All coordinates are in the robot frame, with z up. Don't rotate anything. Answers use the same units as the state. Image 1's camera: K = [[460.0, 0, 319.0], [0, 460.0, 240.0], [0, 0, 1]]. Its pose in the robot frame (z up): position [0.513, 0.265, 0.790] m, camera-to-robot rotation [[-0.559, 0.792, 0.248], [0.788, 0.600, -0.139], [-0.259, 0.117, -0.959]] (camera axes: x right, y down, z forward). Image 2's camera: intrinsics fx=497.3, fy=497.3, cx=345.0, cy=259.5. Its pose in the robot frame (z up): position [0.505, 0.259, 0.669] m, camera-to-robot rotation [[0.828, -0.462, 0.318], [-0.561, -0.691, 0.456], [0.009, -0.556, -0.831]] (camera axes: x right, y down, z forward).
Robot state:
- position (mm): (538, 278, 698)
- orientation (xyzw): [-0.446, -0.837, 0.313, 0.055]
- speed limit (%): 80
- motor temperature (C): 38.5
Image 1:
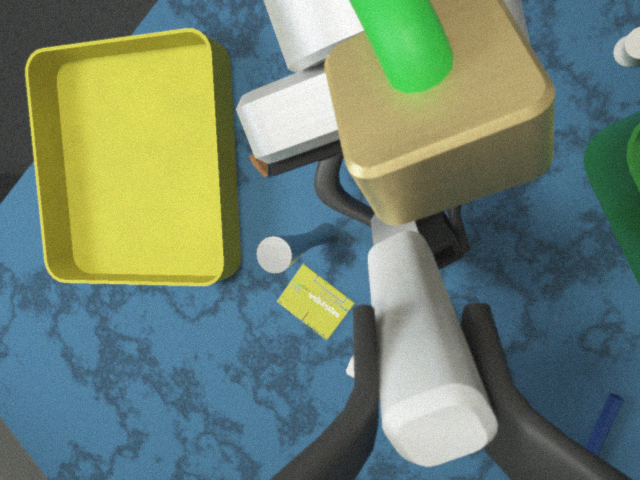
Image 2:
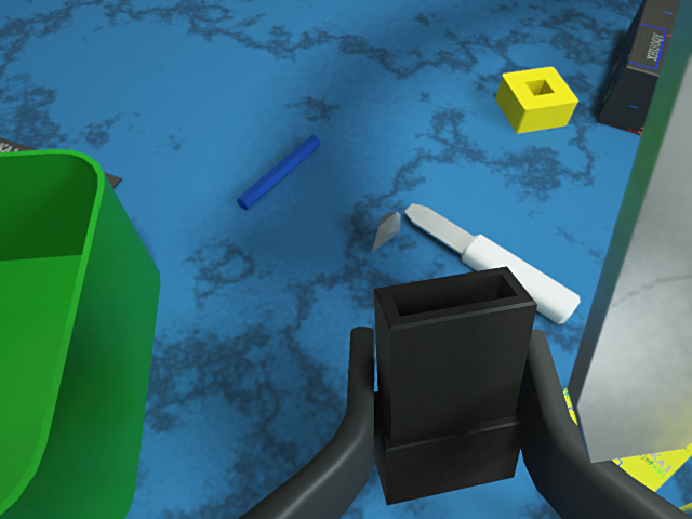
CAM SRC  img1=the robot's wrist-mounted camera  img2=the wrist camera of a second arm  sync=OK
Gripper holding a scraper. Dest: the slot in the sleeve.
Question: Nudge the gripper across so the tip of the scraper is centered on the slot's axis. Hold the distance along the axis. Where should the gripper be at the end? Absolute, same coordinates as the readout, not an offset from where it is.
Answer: (549, 308, 685)
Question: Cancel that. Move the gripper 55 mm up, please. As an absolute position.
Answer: (538, 278, 753)
